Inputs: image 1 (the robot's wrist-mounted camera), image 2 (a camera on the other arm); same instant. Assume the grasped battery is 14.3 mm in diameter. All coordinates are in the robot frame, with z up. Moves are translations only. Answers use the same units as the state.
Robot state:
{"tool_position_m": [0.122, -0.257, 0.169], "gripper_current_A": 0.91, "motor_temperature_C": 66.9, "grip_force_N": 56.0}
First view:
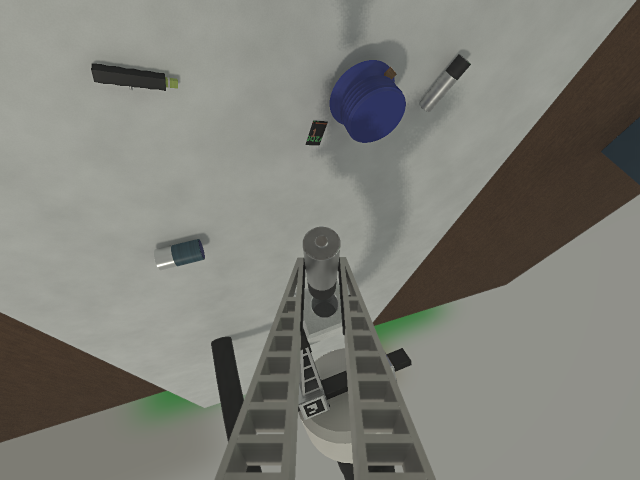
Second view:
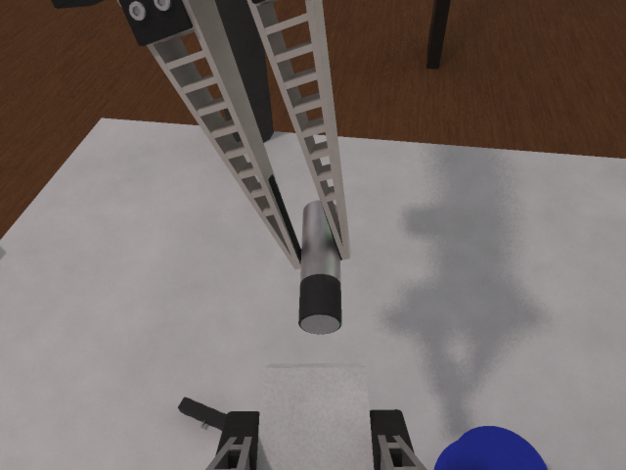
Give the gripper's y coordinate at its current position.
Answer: -0.257
